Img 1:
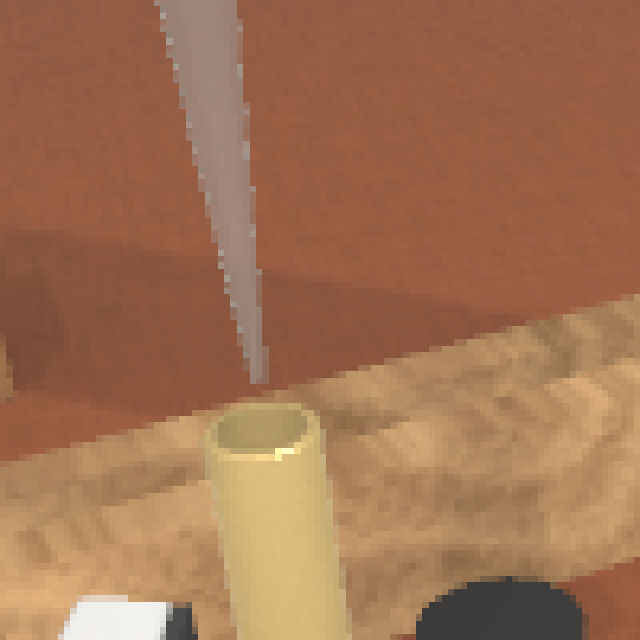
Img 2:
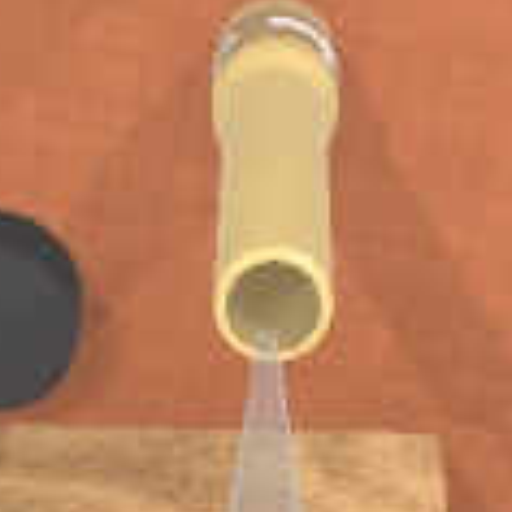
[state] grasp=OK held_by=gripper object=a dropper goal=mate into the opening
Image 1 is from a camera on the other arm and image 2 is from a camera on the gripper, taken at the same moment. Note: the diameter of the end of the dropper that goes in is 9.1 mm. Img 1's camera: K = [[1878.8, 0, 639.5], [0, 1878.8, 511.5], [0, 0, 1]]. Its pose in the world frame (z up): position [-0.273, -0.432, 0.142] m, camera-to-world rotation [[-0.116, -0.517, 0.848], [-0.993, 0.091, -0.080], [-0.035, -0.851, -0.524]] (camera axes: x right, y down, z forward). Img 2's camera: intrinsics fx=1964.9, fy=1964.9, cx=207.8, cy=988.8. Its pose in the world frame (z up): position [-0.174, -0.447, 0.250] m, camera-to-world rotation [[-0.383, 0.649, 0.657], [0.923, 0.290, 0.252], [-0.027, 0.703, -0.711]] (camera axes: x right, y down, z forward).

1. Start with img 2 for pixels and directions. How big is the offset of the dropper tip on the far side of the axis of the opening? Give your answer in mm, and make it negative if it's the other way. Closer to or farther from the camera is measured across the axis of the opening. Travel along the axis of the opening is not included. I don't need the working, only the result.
0
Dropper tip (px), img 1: (258, 379)
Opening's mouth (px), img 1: (261, 428)
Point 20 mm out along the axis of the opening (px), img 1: (235, 267)
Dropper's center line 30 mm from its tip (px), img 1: (217, 123)
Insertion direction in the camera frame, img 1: [0.04, 0.85, 0.52]
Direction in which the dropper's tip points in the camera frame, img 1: [0.04, 0.85, 0.52]
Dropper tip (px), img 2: (267, 335)
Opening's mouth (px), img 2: (273, 307)
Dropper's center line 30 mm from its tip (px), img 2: (265, 476)
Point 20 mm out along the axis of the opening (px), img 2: (272, 394)
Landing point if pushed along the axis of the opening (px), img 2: (267, 310)
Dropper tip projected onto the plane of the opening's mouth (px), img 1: (265, 425)
